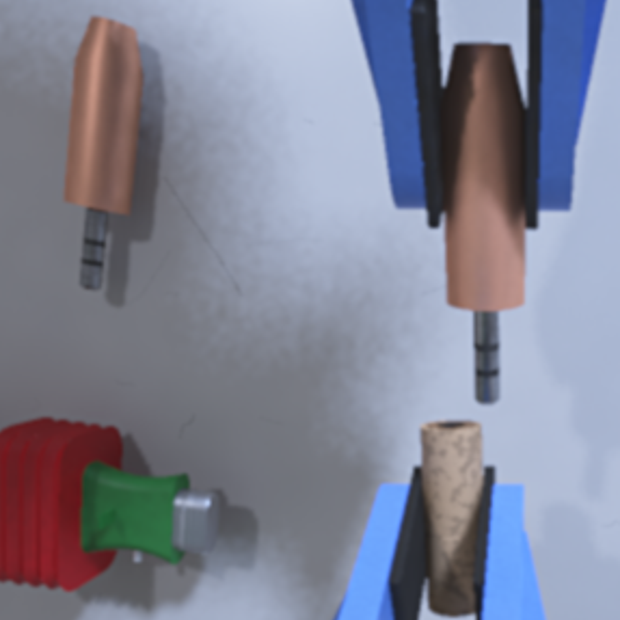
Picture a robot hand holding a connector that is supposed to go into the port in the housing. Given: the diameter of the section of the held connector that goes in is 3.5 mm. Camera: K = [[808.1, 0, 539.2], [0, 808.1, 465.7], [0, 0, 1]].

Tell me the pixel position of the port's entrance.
(451, 425)
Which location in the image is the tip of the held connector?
(487, 402)
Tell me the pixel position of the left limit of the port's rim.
(436, 425)
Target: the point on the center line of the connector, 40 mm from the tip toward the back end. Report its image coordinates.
(482, 81)
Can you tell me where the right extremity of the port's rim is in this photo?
(465, 424)
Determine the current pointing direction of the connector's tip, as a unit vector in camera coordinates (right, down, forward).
[-0.01, 0.91, 0.42]
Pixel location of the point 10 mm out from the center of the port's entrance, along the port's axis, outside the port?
(448, 351)
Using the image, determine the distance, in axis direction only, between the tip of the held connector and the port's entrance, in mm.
3 mm
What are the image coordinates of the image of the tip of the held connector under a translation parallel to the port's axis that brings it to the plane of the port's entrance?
(487, 423)
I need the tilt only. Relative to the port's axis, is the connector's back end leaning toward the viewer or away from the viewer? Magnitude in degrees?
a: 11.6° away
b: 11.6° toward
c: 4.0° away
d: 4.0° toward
b
